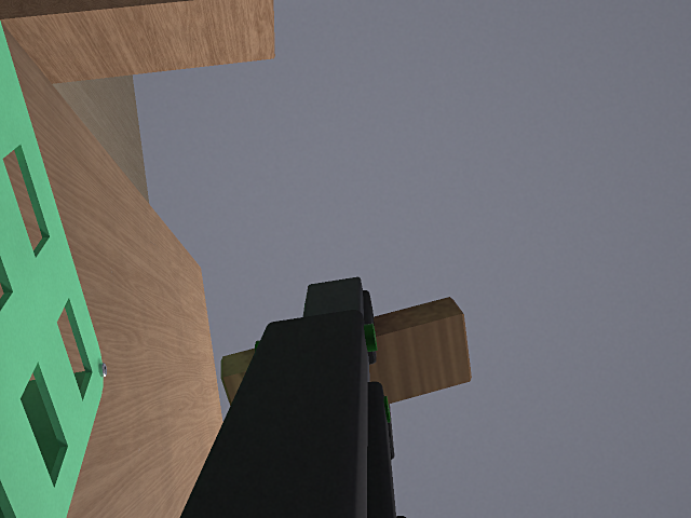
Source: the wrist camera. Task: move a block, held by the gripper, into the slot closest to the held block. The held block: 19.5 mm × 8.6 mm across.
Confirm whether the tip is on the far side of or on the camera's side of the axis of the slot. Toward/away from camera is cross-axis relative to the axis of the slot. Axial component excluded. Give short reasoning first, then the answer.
Tip at [231, 401], slot at [46, 424]
Gap along the axis ≈ 42.5 mm
Pushed straight in, it lands at [42, 435]
Its miss has a component of 5.0 px towards the camera
Scale that way ≈ 1.68 px/mm
Offset = 5.0 / 1.68 = 3.0 mm
Answer: camera's side

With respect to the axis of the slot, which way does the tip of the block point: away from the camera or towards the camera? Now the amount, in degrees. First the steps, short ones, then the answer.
If it were straight, the block would be seen about 85° from end-on
It's seen about 82° from end-on
Its rear end leans 85 - 82 = 3° towards the camera, so its tip points away from the camera
Answer: away, 3°
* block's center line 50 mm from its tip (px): [434, 346]
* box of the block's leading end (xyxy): [220, 360, 241, 440]
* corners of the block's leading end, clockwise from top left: [220, 360], [240, 421], [241, 440], [221, 378]
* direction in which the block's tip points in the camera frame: [-0.97, 0.24, -0.09]
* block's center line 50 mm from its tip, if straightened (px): [436, 363]
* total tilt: 6°
